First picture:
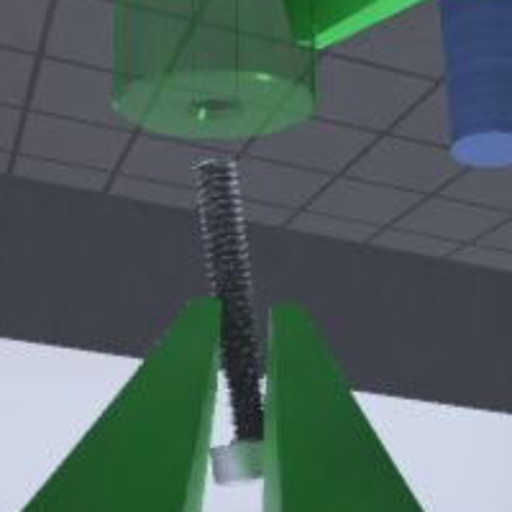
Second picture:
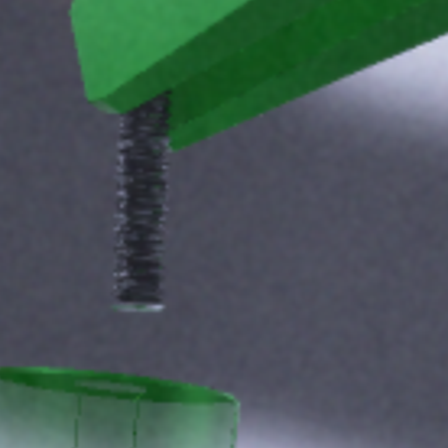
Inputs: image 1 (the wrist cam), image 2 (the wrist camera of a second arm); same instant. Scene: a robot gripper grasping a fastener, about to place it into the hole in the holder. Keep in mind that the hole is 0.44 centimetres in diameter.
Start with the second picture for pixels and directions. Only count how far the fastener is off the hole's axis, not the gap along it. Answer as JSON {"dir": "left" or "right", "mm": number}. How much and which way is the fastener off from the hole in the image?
{"dir": "right", "mm": 1.4}
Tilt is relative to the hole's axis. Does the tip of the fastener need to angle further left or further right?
Further left
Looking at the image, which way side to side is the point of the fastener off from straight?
Right
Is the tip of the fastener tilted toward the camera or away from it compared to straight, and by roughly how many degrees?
Away from the camera, 7°
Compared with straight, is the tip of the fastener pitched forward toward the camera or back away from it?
The tip is pitched back away from the camera.
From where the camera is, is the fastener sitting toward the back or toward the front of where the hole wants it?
front
